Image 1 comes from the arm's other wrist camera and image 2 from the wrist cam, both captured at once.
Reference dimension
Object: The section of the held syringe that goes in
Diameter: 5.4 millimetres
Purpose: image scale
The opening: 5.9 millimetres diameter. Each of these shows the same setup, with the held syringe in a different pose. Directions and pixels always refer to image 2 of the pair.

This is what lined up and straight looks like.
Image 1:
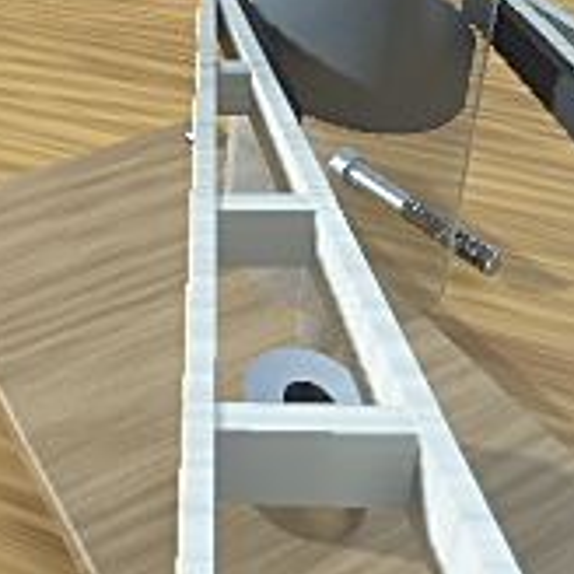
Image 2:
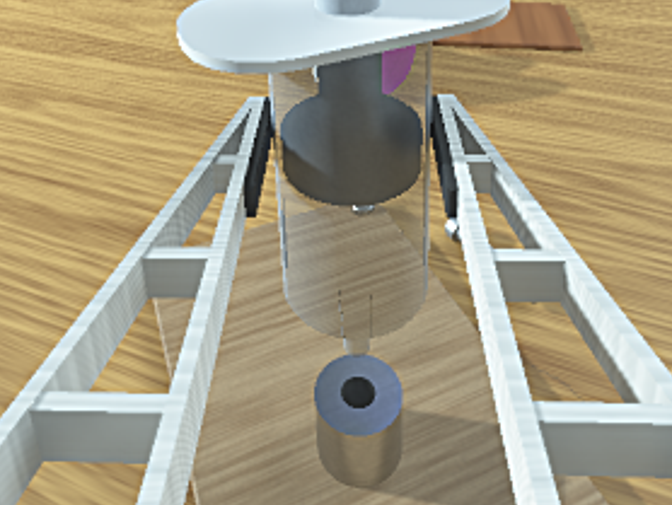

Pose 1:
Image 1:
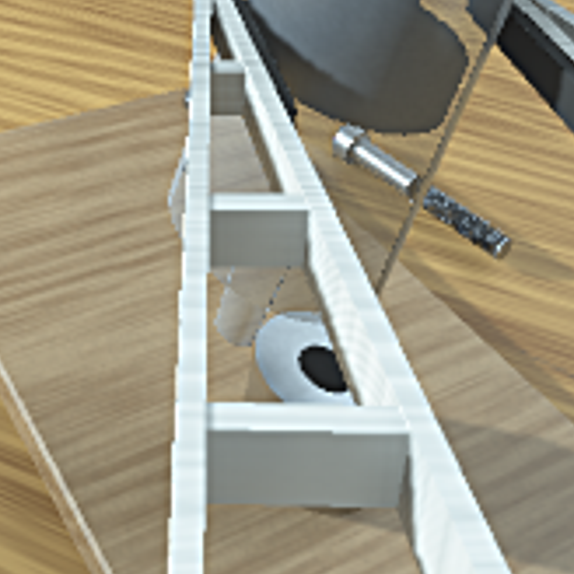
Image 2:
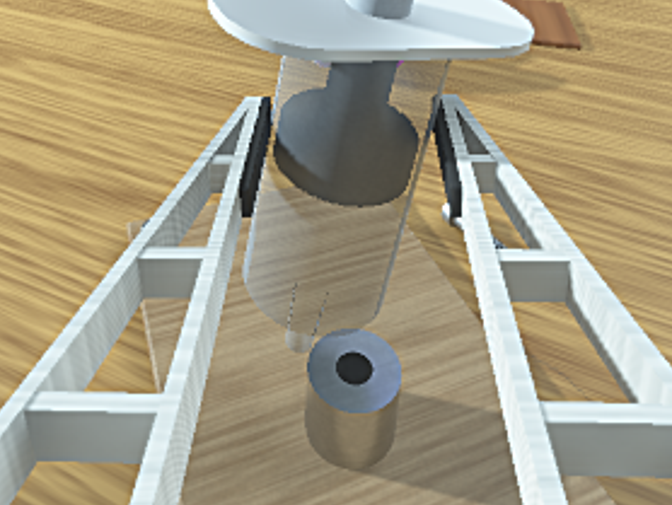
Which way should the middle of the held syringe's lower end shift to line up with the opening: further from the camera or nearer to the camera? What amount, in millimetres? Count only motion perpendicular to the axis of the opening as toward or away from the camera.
4 mm nearer
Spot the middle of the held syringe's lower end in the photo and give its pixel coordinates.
[298, 341]

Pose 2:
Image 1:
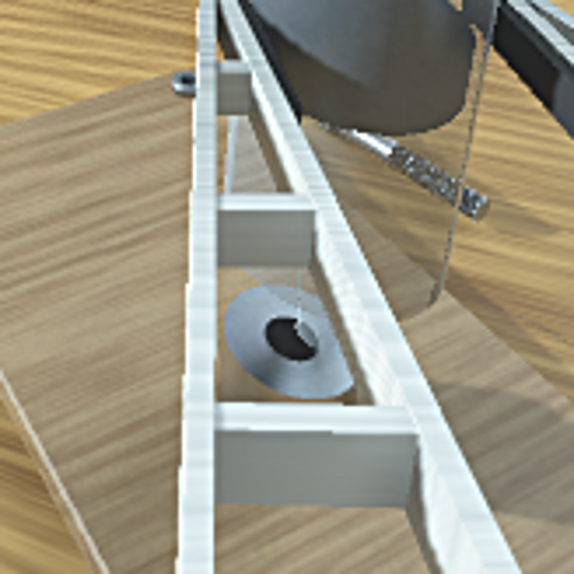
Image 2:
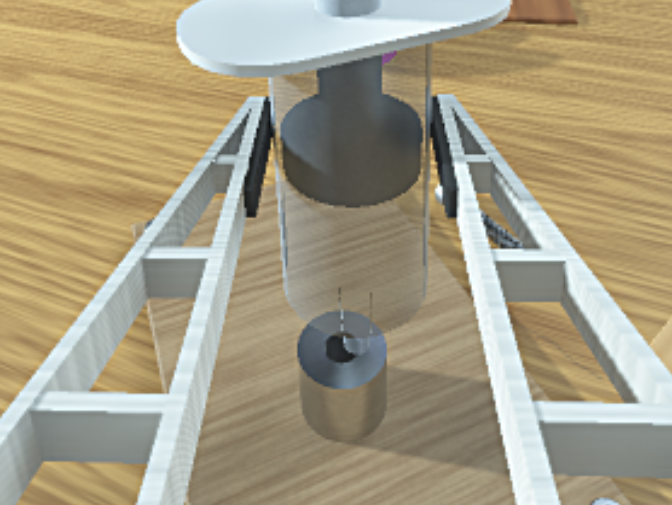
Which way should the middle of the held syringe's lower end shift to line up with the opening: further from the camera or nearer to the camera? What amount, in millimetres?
1 mm further
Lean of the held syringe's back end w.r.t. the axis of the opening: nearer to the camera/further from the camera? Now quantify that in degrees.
0°
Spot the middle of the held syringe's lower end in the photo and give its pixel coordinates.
[356, 343]
